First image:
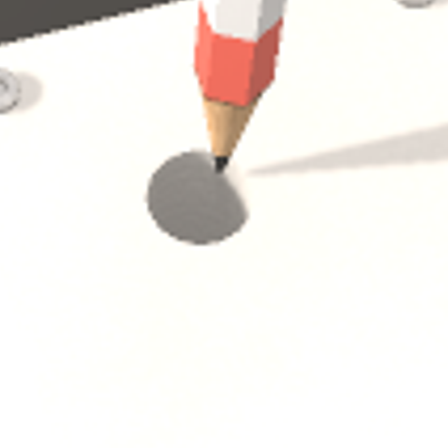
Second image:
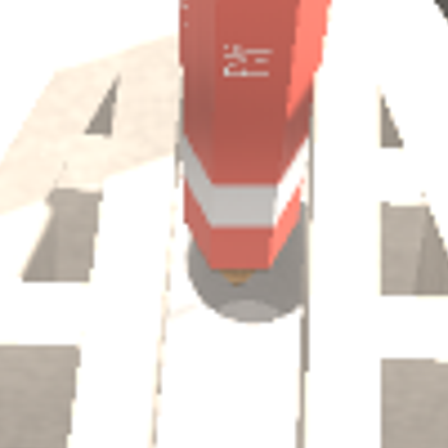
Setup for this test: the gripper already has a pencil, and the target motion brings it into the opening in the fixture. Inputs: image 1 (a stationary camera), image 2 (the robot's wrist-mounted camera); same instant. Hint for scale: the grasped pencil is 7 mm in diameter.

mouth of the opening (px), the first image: (199, 197)
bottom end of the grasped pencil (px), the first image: (220, 169)
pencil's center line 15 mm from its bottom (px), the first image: (232, 82)
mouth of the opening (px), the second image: (255, 252)
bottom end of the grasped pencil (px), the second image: (236, 281)
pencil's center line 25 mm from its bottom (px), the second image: (243, 182)
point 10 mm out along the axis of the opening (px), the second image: (258, 214)
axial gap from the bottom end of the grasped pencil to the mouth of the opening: 2 mm
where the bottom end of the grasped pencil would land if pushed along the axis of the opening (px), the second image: (236, 286)
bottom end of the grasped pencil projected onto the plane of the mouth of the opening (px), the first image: (219, 177)
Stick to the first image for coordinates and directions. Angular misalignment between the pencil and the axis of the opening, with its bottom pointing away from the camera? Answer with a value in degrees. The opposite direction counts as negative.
0.0
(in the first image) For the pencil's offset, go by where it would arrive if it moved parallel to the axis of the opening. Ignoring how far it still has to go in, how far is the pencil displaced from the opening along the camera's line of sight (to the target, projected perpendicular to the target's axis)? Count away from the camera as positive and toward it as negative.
+2 mm
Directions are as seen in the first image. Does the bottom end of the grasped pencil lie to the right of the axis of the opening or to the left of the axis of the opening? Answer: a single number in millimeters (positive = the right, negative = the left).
2
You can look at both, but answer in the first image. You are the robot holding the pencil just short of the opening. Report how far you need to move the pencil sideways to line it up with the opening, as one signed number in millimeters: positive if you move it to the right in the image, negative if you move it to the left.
-2 mm
